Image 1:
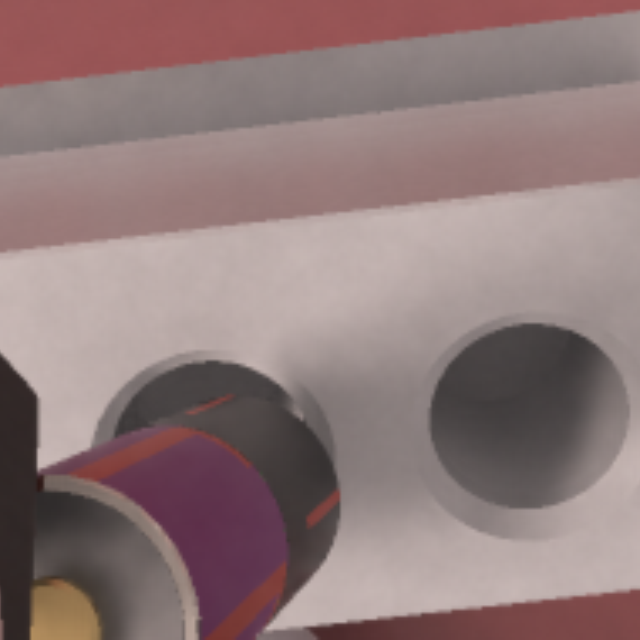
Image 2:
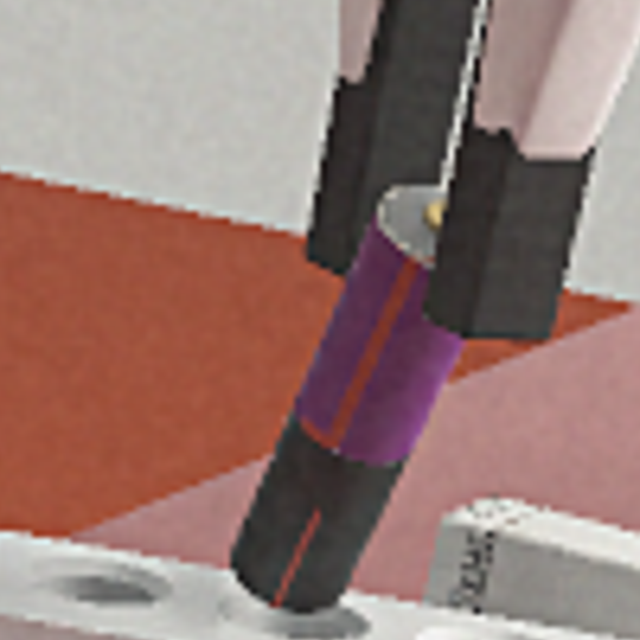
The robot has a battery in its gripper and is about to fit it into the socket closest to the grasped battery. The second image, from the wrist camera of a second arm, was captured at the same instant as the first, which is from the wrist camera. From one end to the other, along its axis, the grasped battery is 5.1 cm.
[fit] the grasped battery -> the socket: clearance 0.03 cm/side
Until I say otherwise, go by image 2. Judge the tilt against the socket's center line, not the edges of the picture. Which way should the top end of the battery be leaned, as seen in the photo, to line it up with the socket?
Left
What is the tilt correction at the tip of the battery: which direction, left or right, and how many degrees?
Right, 11°
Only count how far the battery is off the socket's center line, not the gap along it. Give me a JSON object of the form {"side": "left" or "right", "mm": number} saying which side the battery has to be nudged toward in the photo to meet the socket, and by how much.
{"side": "right", "mm": 2}
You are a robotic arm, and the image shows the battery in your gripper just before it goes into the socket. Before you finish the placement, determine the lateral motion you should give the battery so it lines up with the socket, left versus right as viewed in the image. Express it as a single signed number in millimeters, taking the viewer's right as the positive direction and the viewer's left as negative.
+2 mm
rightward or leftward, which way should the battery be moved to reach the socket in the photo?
rightward
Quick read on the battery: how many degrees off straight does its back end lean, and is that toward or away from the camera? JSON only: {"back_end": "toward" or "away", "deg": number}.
{"back_end": "toward", "deg": 24}
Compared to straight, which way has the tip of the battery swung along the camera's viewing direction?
Away from the camera
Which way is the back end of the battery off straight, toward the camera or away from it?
Toward the camera, by 24°.
